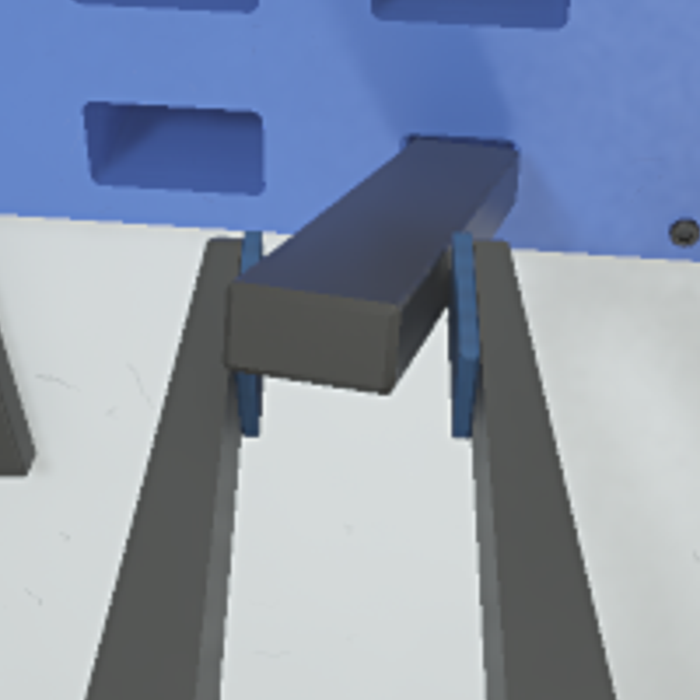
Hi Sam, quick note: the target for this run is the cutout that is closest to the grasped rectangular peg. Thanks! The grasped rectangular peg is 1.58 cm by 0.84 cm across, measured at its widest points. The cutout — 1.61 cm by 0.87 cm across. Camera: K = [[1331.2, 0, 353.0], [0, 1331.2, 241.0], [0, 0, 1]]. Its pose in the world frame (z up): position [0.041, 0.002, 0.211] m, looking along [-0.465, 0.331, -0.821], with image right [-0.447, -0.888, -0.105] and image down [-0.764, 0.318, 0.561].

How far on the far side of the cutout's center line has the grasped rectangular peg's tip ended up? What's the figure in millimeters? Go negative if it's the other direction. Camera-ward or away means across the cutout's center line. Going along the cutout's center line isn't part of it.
-2

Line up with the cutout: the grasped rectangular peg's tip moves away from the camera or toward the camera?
Away

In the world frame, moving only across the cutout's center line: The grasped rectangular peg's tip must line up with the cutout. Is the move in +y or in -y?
+y

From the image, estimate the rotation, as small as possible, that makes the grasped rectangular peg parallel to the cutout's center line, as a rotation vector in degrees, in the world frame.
[-1, -22, 0]

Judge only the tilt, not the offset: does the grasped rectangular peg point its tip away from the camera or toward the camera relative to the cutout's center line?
Away

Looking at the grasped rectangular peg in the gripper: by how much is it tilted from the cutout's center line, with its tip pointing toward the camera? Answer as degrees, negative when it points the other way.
-20

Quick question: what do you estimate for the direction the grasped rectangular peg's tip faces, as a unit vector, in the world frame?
[-0.37, 0.02, -0.93]

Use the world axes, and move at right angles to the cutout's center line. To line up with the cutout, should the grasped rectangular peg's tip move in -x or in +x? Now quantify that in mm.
1 mm -x

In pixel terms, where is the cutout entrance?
(458, 167)

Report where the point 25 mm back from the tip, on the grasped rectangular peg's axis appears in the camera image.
(432, 206)

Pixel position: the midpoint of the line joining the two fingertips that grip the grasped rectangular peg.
(357, 274)

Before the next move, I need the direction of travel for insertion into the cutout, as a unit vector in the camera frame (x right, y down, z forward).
[0.10, -0.56, 0.82]

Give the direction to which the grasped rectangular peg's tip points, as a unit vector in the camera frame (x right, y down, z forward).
[0.25, -0.23, 0.94]

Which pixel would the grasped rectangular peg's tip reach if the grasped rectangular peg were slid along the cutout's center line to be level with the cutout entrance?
(466, 155)
